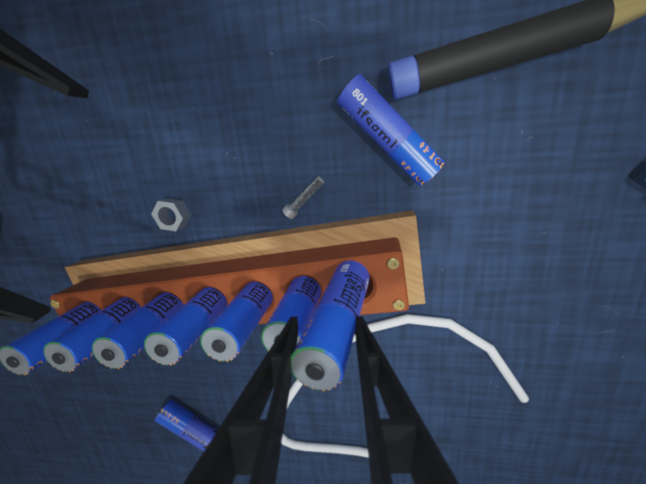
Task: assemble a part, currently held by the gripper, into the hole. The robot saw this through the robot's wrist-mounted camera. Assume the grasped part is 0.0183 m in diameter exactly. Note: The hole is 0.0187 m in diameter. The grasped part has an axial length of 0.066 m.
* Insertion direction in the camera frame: [0.13, -0.32, 0.94]
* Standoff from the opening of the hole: 0.002 m
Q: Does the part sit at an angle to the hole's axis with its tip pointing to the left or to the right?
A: Right
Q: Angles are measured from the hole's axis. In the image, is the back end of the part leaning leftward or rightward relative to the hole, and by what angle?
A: Leftward, 5.9°
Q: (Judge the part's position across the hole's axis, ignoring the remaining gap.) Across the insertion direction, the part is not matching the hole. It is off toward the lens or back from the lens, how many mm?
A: Toward the lens, 7 mm.
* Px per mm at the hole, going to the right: 1.9
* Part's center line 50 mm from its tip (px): (327, 339)
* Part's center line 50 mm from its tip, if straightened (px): (342, 335)
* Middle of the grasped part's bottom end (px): (352, 276)
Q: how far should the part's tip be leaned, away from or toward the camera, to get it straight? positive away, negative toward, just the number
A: +3.8°
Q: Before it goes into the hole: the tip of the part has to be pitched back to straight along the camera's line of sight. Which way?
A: Away from the lens
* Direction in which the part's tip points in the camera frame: [0.24, -0.36, 0.90]
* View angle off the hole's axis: 27.8 degrees
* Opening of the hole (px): (355, 287)
